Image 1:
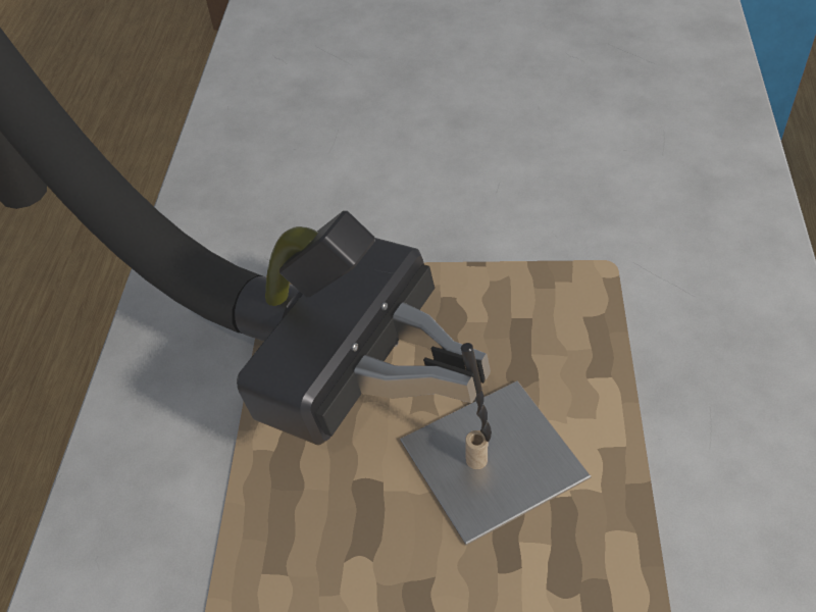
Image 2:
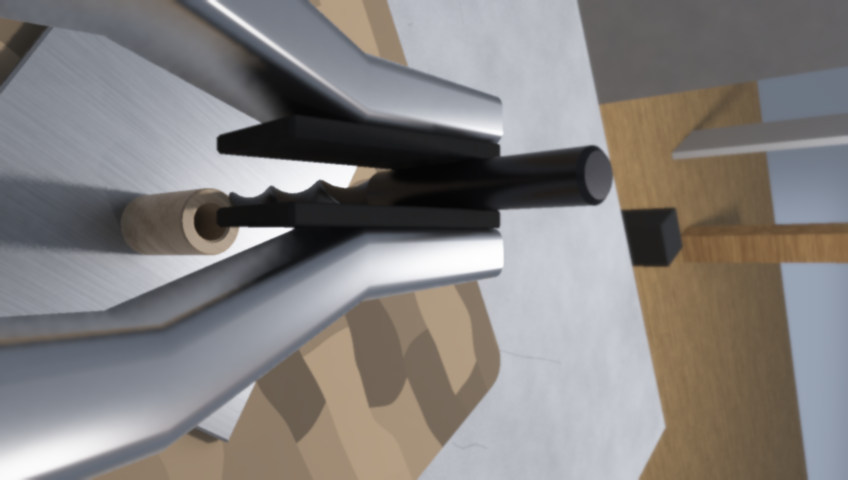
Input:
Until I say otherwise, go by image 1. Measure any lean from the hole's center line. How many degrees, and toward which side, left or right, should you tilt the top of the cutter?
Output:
8 degrees, right
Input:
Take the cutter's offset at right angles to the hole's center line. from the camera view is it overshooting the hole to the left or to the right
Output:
to the right
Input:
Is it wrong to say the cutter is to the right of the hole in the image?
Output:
No
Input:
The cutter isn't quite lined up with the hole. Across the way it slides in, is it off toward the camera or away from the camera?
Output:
away
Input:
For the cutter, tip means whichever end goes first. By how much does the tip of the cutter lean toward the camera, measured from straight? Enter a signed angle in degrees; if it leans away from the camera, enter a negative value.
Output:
3°
